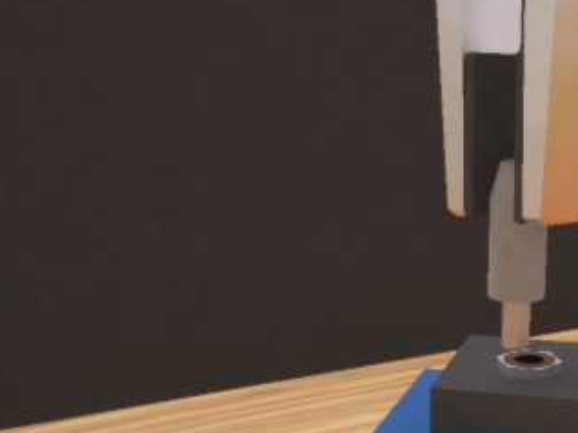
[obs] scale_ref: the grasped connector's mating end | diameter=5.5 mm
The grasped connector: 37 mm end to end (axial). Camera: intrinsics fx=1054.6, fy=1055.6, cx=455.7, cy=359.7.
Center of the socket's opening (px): (529, 359)
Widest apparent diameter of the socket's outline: 30 px
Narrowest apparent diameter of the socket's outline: 10 px
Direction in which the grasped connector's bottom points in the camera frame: [-0.01, 0.95, 0.33]
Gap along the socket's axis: 2.3 mm
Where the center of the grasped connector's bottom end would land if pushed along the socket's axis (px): (514, 358)
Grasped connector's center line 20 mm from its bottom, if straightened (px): (516, 250)
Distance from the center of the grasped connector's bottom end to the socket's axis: 3.0 mm
